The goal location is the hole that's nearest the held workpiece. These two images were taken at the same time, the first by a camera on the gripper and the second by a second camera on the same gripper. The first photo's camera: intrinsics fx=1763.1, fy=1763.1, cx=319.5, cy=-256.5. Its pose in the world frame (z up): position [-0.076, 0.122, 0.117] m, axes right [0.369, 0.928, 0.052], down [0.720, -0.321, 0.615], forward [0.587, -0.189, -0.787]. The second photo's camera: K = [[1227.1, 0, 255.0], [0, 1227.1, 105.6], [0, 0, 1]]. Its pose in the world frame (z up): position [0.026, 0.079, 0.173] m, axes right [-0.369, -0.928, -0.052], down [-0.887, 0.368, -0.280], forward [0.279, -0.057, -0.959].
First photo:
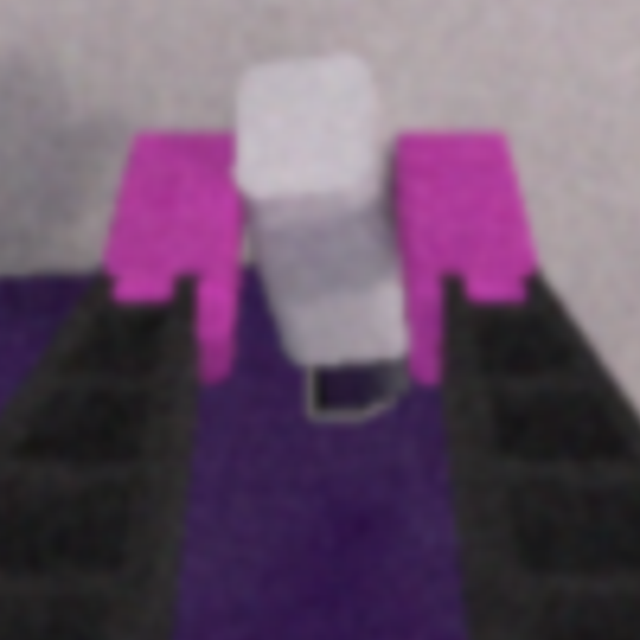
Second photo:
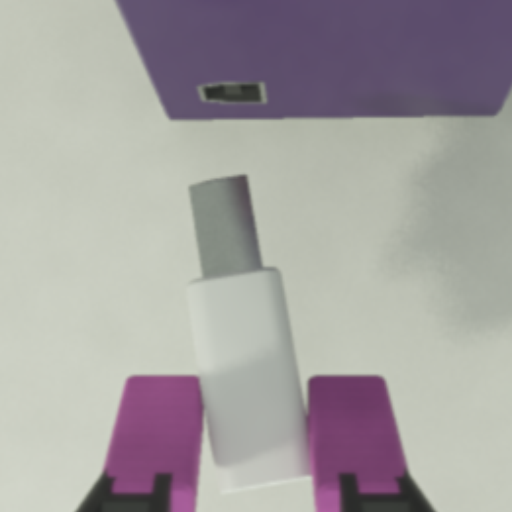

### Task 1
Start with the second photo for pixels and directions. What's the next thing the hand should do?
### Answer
Tilt the held workpiece's back end 9° left and 2° to the far side, pivoting on its tip. Roll it 3° counterclockwise, as seen from its back end. Shift the held workpiece 1.7 mm right and 8.5 mm to the far side. Then guide it straight in.
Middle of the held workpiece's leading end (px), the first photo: [370, 367]
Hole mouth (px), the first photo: [350, 374]
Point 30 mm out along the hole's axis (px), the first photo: [354, 184]
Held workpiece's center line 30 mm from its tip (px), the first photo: [315, 168]
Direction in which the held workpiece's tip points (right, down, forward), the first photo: [0.16, 0.76, 0.63]
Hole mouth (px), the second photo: [232, 92]
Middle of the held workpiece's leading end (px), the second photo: [218, 186]
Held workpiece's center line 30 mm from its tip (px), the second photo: [258, 433]
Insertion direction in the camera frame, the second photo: [0.00, -0.96, 0.28]
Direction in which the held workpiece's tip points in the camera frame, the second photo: [-0.16, -0.94, 0.31]
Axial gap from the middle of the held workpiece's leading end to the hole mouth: 14.7 mm
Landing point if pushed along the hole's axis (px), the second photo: [219, 73]
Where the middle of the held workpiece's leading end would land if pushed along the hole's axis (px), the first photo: [367, 454]
